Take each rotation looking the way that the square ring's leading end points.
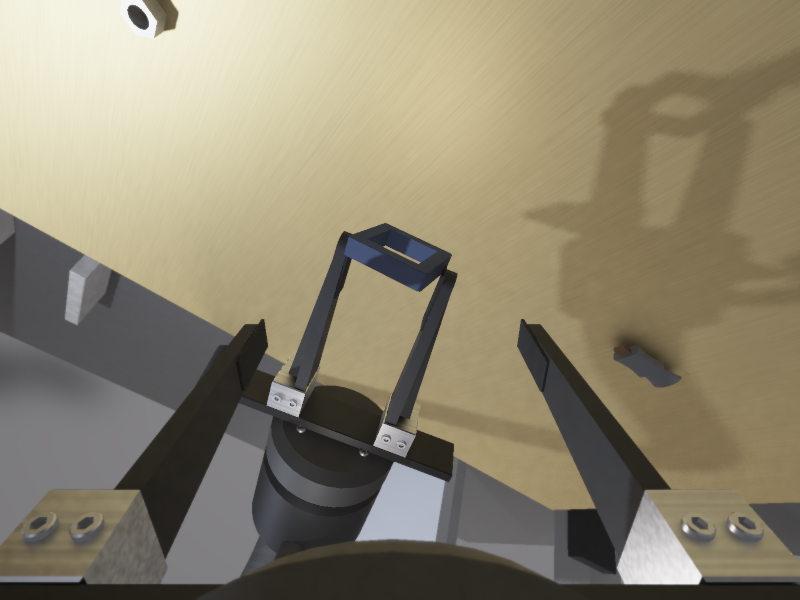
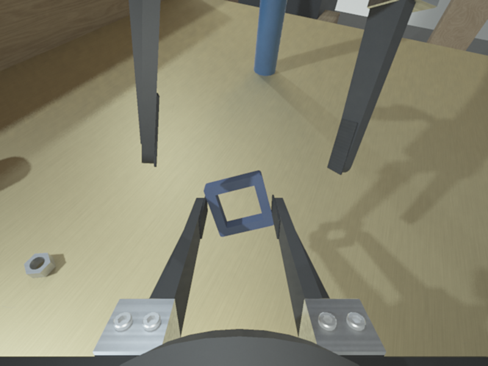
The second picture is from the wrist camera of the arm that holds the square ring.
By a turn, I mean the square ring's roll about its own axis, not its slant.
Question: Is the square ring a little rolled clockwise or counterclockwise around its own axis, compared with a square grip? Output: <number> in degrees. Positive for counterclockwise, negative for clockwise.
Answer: 15
